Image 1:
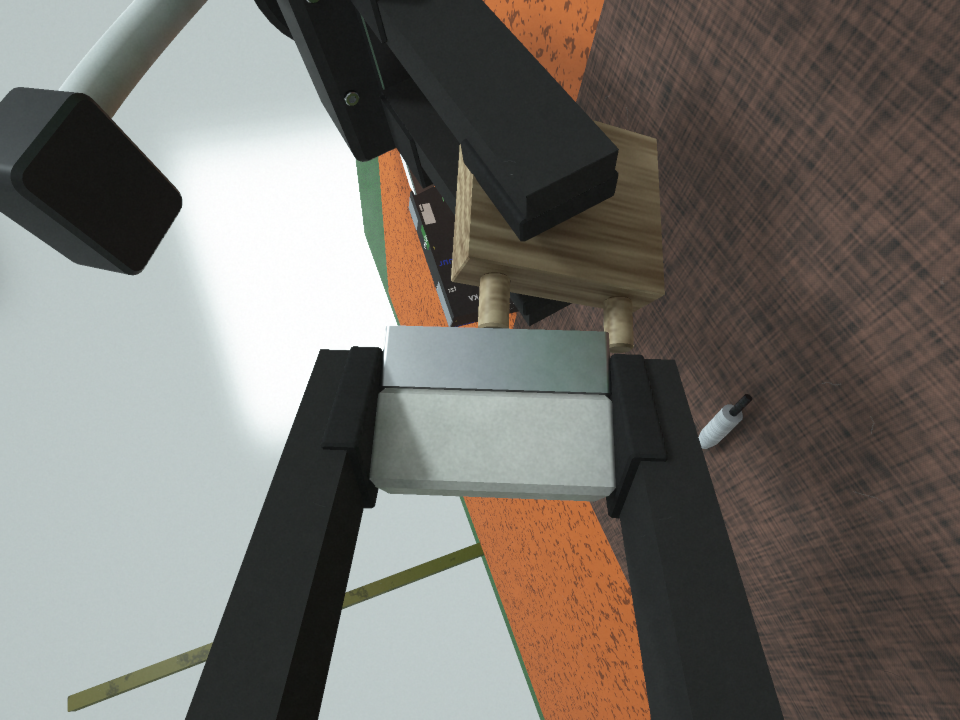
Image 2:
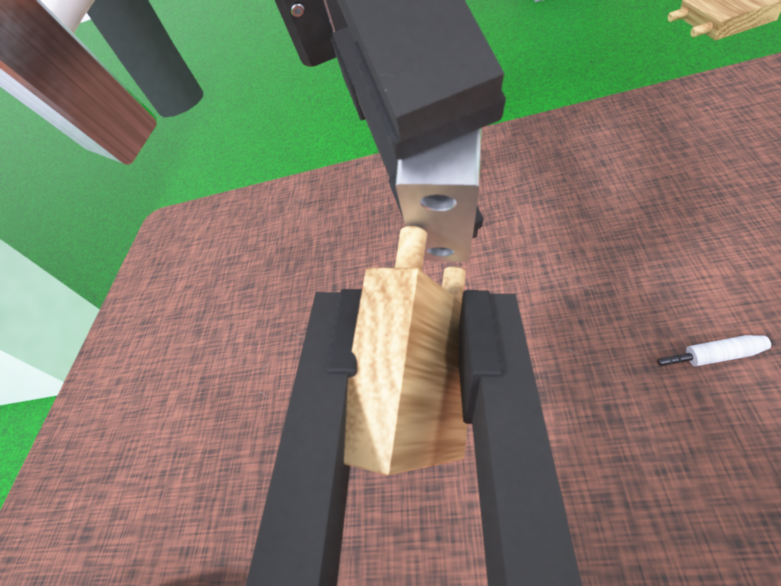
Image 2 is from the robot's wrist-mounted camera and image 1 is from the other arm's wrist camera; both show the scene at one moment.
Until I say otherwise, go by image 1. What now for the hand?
Tilt the held block's back end 4° away from the camera, pivoting on its leading end. Twist it 20° clockwise, as seen from its back end. Move the held block 14 mm left. Then slide it straight in.
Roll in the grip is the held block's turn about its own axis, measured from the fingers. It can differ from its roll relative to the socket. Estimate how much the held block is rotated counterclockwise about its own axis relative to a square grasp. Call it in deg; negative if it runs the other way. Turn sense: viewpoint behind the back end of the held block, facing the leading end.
25
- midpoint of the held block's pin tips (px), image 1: (558, 340)
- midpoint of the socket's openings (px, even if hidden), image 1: (496, 342)
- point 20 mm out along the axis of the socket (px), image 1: (498, 266)
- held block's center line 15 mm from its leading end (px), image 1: (558, 280)
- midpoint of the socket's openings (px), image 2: (439, 231)
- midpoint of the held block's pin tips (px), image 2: (436, 251)
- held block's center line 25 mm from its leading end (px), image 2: (425, 337)
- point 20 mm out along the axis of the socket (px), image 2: (434, 306)
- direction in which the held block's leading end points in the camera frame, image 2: [0.15, -0.96, 0.22]
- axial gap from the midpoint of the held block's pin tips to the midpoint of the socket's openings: 1 mm
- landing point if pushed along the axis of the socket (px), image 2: (437, 250)
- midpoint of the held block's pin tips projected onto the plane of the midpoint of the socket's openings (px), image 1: (558, 342)
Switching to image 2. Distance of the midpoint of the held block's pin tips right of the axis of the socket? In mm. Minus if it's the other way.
0
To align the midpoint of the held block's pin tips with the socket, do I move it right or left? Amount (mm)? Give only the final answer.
0 mm
